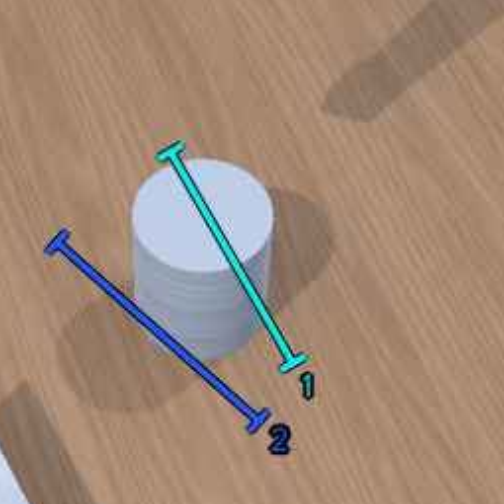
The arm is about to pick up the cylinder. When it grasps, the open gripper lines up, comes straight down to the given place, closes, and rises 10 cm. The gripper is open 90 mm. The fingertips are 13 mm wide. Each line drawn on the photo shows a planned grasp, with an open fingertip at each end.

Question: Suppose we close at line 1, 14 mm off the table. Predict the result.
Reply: It's held firmly, and lifts cleanly.
